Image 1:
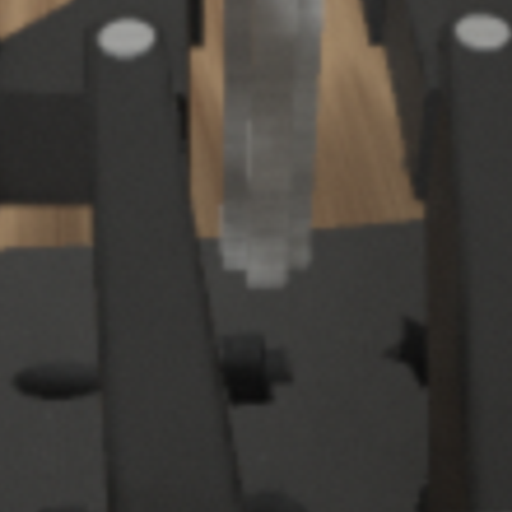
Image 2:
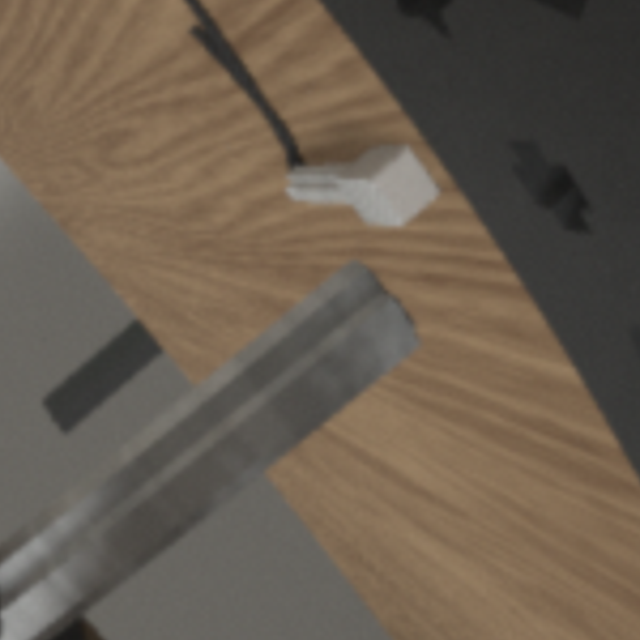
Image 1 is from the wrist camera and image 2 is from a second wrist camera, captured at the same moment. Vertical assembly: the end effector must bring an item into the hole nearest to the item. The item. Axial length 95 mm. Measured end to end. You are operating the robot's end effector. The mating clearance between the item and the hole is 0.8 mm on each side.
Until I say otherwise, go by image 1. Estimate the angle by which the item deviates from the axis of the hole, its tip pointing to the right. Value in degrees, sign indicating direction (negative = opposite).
2
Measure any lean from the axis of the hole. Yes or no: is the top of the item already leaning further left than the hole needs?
yes
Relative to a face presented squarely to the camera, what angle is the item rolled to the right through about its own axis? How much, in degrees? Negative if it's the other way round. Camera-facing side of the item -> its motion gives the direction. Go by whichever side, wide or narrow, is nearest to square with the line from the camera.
4
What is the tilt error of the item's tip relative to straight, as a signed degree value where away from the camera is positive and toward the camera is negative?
-6°
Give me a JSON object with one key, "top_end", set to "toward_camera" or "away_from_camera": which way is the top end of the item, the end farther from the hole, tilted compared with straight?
{"top_end": "away_from_camera"}
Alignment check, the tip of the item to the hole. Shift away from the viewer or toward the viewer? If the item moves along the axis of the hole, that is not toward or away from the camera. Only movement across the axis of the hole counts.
Toward
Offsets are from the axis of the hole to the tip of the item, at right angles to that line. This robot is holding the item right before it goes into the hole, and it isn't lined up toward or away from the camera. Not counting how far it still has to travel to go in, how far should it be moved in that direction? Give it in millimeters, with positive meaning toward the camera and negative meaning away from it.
+3 mm
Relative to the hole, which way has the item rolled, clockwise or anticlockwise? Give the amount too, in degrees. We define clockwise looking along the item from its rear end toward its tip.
Clockwise, 6°
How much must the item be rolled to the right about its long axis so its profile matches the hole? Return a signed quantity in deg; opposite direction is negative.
6
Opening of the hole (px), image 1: [246, 368]
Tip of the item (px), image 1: [264, 258]
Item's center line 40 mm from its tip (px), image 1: [271, 37]
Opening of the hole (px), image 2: [550, 186]
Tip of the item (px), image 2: [390, 299]
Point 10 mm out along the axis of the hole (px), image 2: [496, 235]
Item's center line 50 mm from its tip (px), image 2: [74, 553]
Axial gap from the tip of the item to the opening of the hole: 25 mm
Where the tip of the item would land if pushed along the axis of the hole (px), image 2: [531, 173]
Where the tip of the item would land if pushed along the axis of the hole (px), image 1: [257, 353]
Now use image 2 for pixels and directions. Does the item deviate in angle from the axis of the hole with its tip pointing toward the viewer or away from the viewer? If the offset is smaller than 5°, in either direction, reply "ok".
Toward
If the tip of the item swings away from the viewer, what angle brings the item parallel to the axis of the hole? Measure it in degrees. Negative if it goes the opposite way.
6
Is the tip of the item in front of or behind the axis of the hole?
Behind
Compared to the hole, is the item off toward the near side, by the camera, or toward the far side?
Toward the far side, 2 mm.
